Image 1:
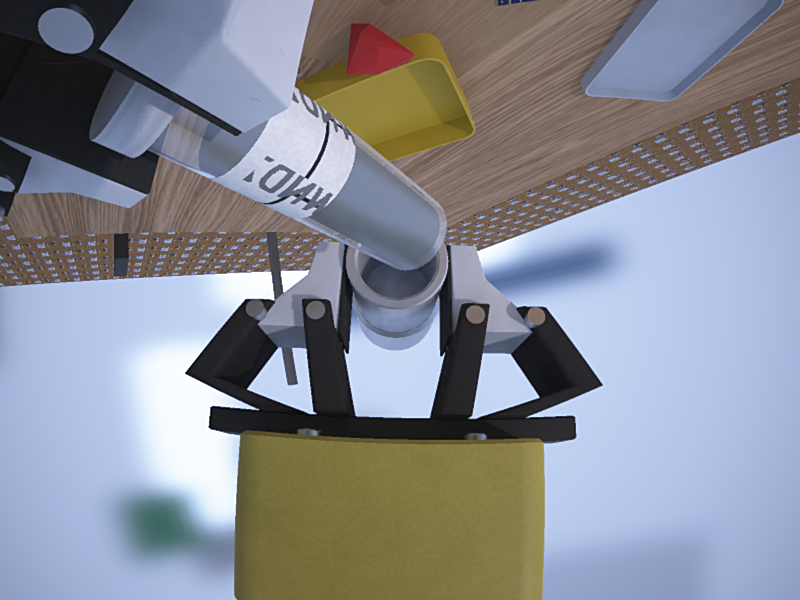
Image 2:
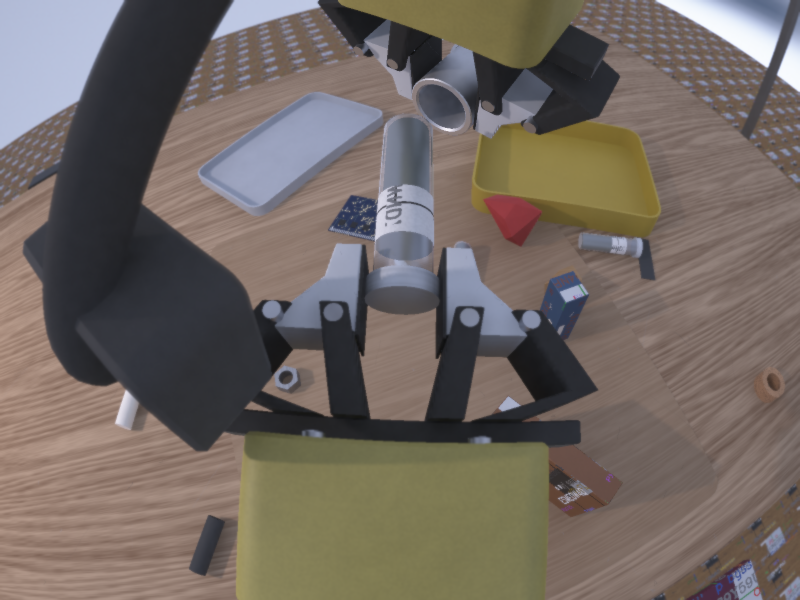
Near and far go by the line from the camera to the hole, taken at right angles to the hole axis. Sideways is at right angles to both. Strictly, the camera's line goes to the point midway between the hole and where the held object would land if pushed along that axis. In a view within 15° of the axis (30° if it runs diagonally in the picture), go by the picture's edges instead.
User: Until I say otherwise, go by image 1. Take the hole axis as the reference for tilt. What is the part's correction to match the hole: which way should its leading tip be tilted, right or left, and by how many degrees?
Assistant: Left, 32 degrees

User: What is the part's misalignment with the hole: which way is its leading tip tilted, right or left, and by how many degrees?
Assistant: Right, 32 degrees

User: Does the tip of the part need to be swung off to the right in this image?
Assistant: No.

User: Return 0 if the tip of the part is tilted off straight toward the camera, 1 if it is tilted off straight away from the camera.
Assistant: 1

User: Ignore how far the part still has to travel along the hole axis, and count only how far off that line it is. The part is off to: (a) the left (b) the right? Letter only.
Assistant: b
